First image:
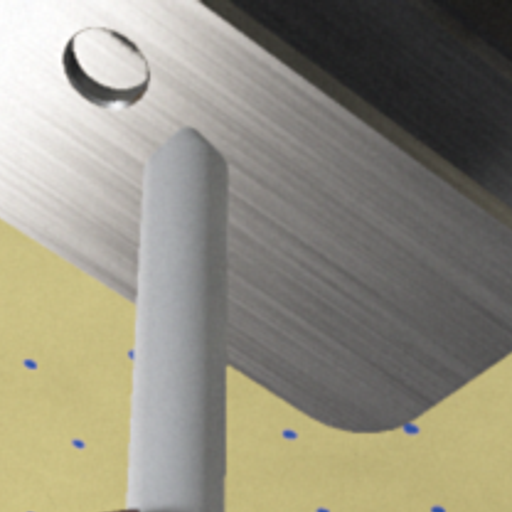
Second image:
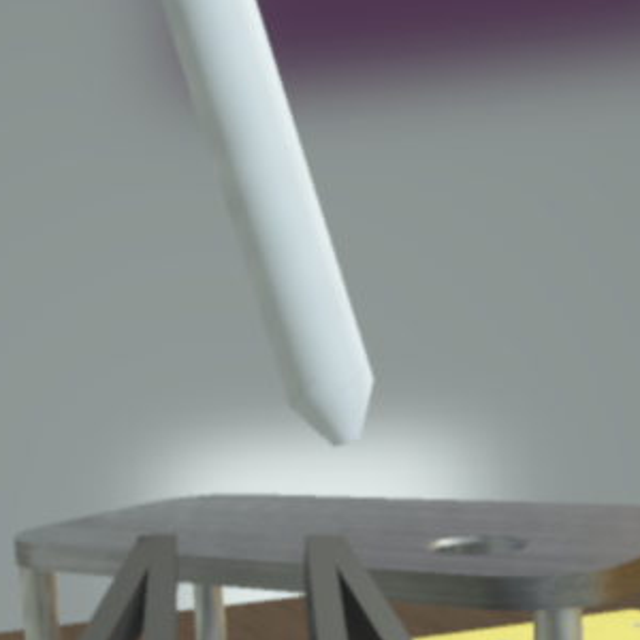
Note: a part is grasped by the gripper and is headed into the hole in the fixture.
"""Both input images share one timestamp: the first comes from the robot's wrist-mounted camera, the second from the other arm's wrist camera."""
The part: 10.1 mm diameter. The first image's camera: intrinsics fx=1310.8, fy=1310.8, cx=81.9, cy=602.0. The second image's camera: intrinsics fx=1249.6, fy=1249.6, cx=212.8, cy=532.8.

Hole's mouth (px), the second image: x=477, y=545
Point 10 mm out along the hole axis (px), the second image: x=474, y=460
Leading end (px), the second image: x=346, y=443
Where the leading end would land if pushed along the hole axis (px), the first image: x=215, y=70
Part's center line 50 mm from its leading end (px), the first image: x=176, y=494
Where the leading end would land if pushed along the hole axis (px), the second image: x=352, y=554
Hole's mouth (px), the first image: x=105, y=69
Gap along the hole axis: 13 mm

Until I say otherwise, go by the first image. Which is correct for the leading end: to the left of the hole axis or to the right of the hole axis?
Right

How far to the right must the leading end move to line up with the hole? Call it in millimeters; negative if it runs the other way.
-13
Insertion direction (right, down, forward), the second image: [0.07, 0.99, 0.16]
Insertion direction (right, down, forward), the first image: [0.31, -0.81, 0.49]
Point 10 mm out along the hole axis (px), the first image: x=81, y=118

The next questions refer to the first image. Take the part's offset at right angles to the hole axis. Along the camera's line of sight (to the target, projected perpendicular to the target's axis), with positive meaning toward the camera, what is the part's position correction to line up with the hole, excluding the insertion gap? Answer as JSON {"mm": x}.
{"mm": -8}

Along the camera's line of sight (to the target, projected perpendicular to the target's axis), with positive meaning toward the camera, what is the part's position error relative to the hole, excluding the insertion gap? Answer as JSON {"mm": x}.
{"mm": 8}
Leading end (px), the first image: x=187, y=136
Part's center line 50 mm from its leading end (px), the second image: x=215, y=25
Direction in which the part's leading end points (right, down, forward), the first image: [0.06, -0.89, 0.45]

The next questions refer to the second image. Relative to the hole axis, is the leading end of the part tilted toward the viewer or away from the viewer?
Toward

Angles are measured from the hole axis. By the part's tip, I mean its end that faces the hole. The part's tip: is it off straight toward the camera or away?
Toward, by 5.3°.
